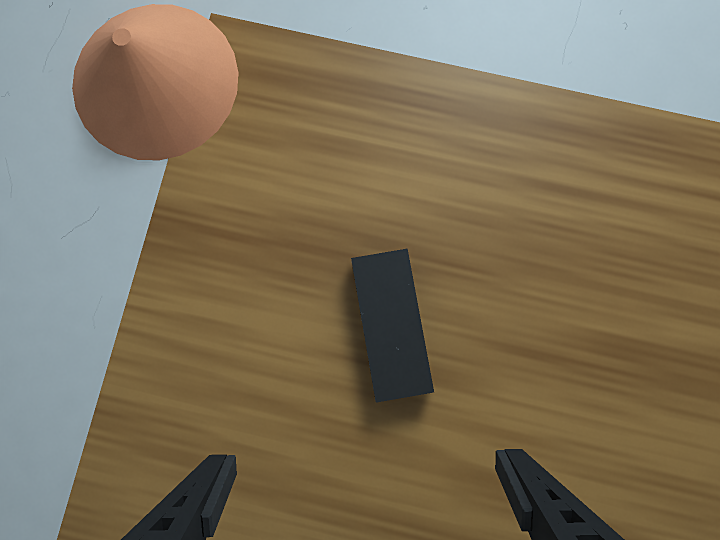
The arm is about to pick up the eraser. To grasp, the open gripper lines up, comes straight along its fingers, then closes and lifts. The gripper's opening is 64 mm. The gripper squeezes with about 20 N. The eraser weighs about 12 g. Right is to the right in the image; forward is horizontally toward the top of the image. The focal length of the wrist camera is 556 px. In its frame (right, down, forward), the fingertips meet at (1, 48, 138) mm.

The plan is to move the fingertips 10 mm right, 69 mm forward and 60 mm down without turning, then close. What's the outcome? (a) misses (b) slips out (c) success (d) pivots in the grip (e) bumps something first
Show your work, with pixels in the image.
Open fingertips: (306, 239) and (478, 235)
Their height above the table: 21 mm
Way in: clear.
Between the pads: nothing. They close 23 mm to the side of it.
Answer: a

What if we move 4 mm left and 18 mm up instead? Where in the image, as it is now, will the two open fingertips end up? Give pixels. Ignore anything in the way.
(198, 481) and (494, 475)

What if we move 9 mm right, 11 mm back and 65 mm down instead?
(301, 458) and (478, 455)
